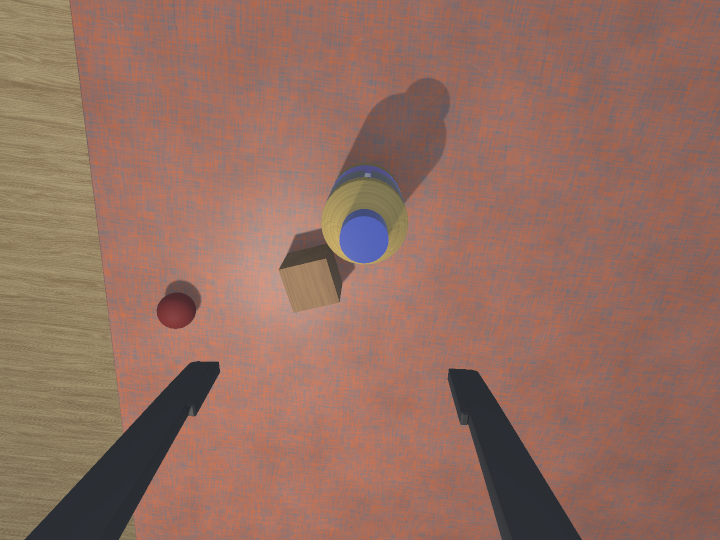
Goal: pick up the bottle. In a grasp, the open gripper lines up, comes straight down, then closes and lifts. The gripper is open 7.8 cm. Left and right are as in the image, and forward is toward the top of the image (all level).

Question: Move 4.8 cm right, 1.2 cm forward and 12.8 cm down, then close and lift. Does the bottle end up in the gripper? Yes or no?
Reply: No

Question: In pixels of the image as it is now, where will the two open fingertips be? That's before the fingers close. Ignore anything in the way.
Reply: (365, 228) and (493, 231)

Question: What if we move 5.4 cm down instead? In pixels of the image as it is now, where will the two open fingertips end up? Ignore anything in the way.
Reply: (257, 298) and (426, 302)

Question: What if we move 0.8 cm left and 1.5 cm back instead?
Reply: (204, 402) and (422, 409)

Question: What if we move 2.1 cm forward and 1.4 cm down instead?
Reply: (225, 293) and (445, 299)

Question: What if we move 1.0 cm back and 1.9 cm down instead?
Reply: (238, 359) and (437, 365)
